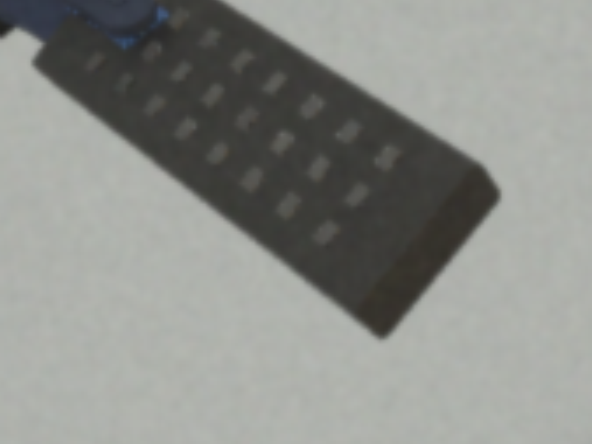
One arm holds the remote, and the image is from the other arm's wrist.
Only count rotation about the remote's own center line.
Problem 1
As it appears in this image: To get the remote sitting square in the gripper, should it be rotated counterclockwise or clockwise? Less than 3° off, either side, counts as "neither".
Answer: Clockwise

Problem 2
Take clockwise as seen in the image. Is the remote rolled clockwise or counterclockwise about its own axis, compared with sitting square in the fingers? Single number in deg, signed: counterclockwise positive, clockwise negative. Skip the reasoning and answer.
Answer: 18

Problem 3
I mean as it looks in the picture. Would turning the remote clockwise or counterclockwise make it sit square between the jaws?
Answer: Clockwise
